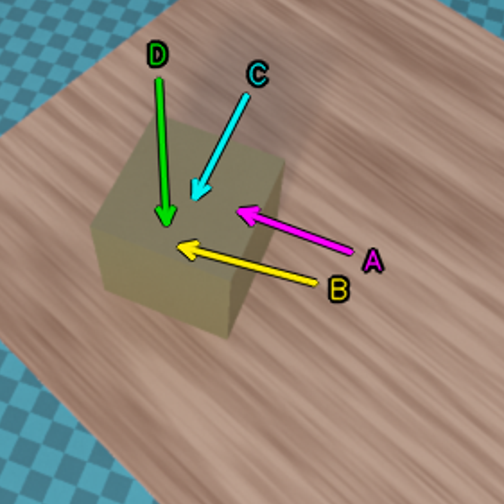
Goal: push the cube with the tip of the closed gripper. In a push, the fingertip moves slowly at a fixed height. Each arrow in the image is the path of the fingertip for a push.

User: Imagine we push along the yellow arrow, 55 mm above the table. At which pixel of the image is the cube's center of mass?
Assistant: (191, 227)

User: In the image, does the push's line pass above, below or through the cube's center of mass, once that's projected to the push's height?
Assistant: Below it

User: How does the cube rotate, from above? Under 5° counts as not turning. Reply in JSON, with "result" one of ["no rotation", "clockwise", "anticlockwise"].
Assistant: {"result": "clockwise"}
